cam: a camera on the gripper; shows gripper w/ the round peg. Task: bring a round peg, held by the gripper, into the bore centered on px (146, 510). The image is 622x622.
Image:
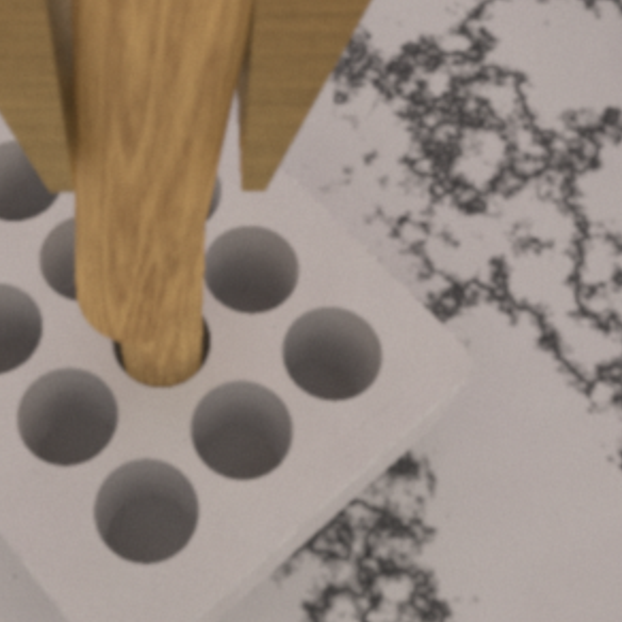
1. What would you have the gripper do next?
Swing the round peg's upper end 5° to the left, pivoting on its bottom. Shift the round peg 17.1 mm toward the bottom of the picture. Then push it straight in.
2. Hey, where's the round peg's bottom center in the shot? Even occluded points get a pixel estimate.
(132,294)
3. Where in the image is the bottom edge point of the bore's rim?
(146,564)
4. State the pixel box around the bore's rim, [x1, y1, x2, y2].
[93, 458, 199, 564]
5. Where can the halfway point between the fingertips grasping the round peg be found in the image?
(158,131)
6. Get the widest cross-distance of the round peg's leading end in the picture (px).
92
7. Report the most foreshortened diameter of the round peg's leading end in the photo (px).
84
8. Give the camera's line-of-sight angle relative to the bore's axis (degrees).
12
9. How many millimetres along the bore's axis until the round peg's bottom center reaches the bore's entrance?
Hard to tell from nearly end-on: probably 55 to 78 mm. A look from the side would help.
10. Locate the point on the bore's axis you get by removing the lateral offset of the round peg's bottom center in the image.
(131,412)
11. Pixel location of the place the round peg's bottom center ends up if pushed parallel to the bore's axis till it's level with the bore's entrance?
(146,419)
